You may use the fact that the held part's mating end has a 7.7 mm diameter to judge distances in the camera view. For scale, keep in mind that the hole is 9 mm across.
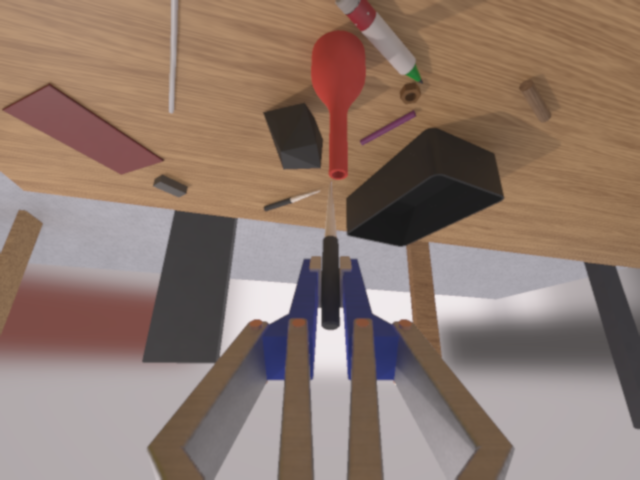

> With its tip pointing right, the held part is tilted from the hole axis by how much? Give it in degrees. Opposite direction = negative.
-0.7
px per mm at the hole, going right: 1.5
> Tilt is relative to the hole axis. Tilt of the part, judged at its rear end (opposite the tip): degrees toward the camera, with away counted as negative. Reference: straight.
16.5°
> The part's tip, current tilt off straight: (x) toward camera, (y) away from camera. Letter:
y
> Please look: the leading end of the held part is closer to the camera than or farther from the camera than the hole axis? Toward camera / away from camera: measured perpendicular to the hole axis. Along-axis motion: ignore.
farther
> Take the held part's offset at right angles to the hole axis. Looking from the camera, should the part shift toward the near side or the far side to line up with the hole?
Near side
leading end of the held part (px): (330, 181)
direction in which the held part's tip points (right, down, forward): [0.00, -0.79, 0.62]
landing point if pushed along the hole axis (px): (330, 179)
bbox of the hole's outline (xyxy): [331, 171, 345, 178]
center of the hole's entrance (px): (338, 174)
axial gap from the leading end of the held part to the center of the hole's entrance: 1.5 mm
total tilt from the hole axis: 16.5 degrees
